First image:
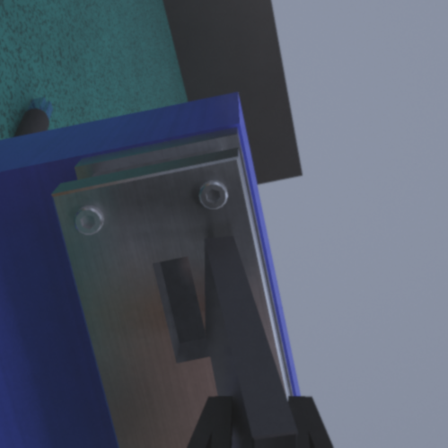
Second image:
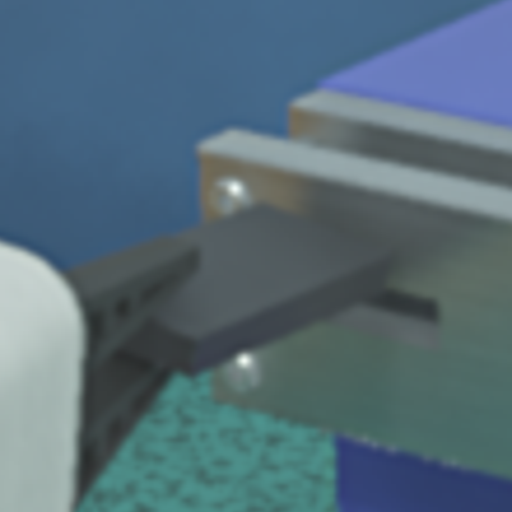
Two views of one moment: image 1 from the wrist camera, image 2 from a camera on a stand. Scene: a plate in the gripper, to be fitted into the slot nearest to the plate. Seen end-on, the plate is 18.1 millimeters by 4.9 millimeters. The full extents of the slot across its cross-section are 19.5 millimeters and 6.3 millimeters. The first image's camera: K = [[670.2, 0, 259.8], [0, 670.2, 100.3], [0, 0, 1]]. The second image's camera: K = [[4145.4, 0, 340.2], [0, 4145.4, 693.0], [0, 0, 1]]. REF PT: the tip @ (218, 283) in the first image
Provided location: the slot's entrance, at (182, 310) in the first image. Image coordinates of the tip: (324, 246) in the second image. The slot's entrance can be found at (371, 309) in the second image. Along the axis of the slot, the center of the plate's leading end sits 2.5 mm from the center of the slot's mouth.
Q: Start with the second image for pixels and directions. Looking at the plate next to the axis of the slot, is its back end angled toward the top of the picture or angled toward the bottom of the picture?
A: up
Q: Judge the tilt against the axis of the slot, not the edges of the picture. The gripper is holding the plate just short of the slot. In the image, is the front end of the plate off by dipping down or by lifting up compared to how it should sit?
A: down
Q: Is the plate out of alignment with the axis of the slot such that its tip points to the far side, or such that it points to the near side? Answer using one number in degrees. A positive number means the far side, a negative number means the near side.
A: 11
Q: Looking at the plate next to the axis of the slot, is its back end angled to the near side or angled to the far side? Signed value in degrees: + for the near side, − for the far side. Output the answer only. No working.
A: 11
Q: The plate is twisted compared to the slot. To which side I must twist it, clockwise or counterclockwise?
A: Counterclockwise
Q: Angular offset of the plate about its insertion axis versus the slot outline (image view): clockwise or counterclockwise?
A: clockwise
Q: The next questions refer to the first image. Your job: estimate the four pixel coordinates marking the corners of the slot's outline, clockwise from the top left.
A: (152, 263), (187, 256), (210, 356), (176, 363)
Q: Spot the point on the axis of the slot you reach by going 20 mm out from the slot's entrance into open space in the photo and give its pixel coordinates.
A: (172, 375)
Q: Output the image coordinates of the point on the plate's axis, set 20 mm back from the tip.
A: (237, 359)
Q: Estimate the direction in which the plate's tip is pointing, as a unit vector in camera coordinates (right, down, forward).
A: [-0.19, -0.29, 0.94]
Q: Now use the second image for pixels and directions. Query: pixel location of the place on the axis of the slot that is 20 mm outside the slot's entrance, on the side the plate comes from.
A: (265, 364)
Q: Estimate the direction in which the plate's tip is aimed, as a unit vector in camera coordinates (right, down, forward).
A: [0.48, -0.29, 0.83]
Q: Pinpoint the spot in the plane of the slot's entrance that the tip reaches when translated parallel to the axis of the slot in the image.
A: (337, 239)
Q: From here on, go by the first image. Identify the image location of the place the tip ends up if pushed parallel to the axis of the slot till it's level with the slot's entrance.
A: (219, 277)
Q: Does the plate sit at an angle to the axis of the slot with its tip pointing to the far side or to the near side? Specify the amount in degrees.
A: 6° to the near side
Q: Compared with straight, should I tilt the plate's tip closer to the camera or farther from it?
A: Farther from the camera.
